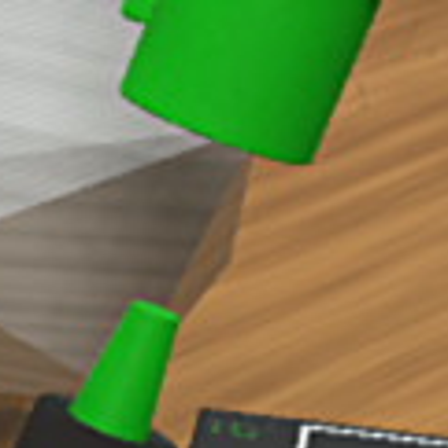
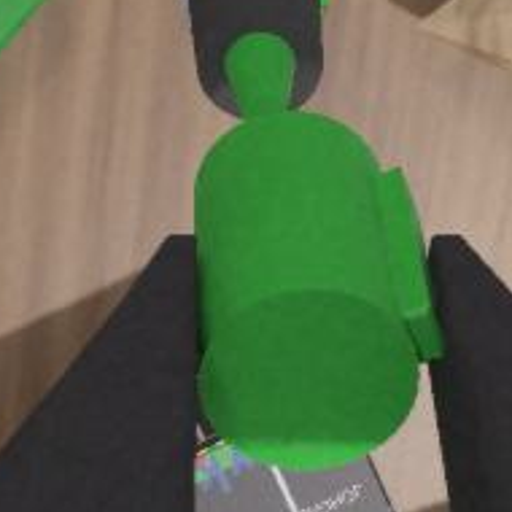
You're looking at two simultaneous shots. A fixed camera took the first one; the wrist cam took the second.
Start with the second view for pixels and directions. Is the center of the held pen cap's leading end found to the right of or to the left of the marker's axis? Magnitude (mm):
2 mm right
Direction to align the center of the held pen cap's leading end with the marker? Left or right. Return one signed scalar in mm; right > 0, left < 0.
-2
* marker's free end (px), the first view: x=156, y=310
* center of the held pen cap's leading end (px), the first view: x=214, y=127
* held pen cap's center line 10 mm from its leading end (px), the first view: x=260, y=16
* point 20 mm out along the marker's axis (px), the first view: x=247, y=94
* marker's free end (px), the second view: x=264, y=113
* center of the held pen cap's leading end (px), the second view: x=288, y=193
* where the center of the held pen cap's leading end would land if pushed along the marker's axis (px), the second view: x=279, y=111
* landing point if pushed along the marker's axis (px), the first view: x=140, y=303
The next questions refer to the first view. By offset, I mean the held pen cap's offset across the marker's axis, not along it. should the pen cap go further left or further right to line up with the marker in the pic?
further right
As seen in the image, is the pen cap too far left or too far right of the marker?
Too far left
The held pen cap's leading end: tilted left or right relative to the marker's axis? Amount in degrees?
0°
